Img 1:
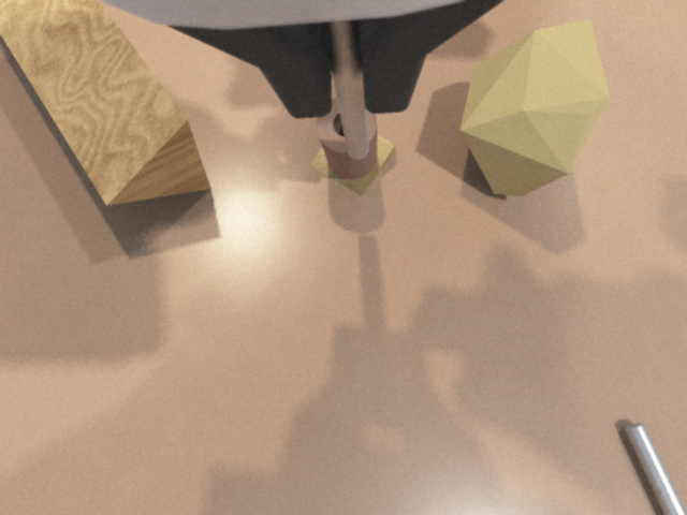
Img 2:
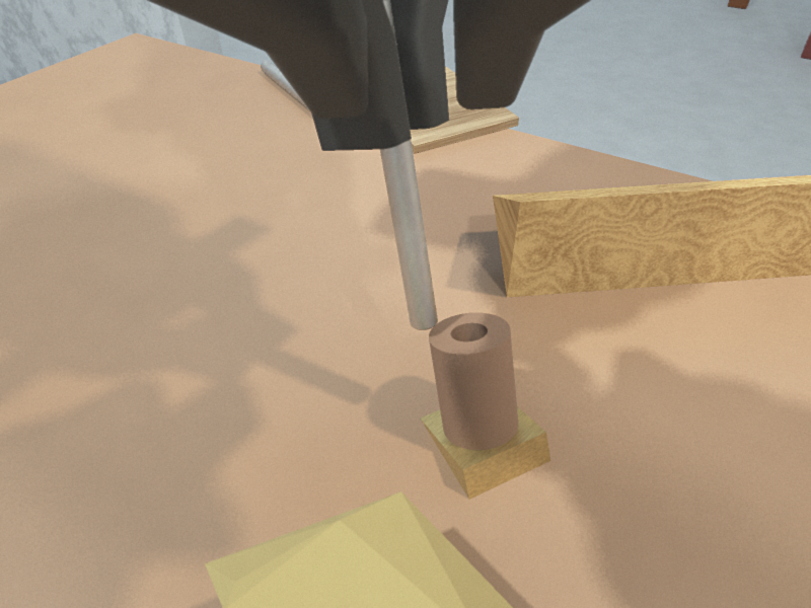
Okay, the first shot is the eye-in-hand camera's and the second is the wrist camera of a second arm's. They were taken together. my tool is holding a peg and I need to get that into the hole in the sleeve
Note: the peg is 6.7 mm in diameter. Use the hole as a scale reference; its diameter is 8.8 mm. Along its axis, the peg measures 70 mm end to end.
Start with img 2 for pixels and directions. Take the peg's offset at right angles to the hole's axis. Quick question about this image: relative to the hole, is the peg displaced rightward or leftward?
It's displaced leftward.

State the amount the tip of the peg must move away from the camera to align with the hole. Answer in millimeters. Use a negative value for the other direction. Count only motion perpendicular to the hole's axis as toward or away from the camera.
-2.2

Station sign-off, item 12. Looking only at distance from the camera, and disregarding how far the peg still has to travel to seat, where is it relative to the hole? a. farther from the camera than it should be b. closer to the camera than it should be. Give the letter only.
a
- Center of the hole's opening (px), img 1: (346, 123)
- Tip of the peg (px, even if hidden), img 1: (358, 149)
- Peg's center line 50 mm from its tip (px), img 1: (345, 54)
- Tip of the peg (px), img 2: (424, 325)
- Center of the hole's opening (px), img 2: (469, 332)
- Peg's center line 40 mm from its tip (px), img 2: (397, 159)
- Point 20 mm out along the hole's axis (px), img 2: (459, 254)
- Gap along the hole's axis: 2.3 mm
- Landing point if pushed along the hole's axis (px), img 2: (425, 333)
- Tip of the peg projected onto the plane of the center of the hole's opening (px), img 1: (358, 152)
